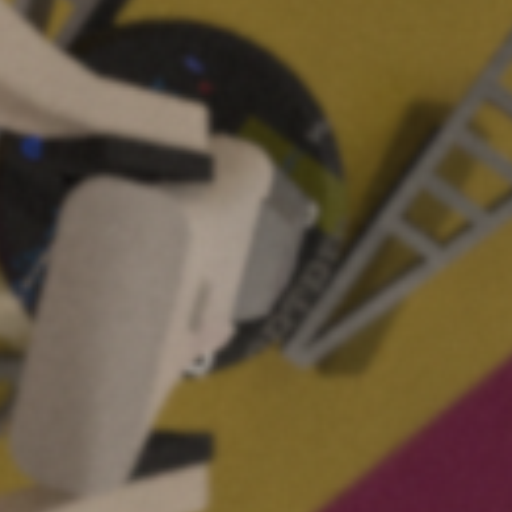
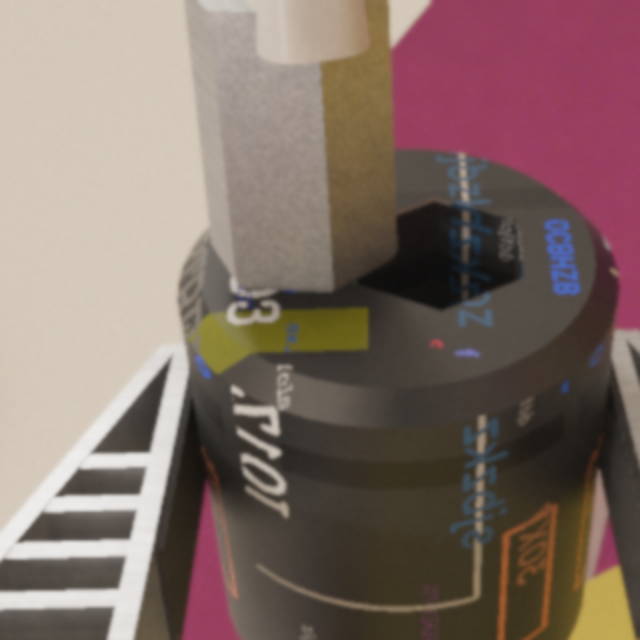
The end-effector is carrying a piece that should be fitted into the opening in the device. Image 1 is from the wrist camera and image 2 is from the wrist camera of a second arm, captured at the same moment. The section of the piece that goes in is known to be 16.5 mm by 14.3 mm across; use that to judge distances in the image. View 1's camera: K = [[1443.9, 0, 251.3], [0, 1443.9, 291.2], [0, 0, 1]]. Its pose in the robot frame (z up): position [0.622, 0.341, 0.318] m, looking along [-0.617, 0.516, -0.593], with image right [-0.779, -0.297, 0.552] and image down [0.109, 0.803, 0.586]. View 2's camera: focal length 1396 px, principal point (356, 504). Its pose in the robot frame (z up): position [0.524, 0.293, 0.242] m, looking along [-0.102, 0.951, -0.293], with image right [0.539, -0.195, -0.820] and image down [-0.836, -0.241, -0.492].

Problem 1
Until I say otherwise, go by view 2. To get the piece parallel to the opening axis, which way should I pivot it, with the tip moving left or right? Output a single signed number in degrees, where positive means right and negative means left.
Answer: 0
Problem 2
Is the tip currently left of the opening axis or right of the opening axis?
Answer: Left
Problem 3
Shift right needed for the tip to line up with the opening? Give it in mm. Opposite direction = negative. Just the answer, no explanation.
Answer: +11.9
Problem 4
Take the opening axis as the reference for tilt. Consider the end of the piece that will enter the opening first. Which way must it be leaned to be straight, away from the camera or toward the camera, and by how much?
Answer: Away from the camera, 11°
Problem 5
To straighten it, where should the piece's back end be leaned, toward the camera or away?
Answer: It should be leaned toward the camera.
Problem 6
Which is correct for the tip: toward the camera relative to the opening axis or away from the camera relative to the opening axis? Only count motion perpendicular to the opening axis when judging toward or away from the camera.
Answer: Toward
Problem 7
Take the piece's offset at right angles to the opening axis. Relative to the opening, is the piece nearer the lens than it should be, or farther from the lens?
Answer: Nearer
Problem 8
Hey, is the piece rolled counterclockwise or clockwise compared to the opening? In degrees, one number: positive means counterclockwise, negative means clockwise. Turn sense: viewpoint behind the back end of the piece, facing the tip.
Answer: +20
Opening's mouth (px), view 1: (132, 181)
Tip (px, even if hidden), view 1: (237, 220)
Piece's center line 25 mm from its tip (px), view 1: (199, 252)
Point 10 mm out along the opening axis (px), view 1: (123, 173)
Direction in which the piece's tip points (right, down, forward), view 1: [0.12, -0.16, 0.98]
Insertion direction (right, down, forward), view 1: [0.01, 0.00, 1.00]
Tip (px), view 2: (303, 255)
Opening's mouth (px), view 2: (437, 251)
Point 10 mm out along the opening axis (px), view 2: (437, 154)
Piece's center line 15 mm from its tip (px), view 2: (291, 84)
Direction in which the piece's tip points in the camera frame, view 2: [0.05, 0.82, 0.57]
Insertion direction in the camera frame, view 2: [0.04, 0.69, 0.72]
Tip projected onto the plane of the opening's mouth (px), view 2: (305, 276)
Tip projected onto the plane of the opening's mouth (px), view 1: (237, 221)
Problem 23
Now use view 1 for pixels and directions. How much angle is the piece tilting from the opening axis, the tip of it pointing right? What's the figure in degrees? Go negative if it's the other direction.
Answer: +6
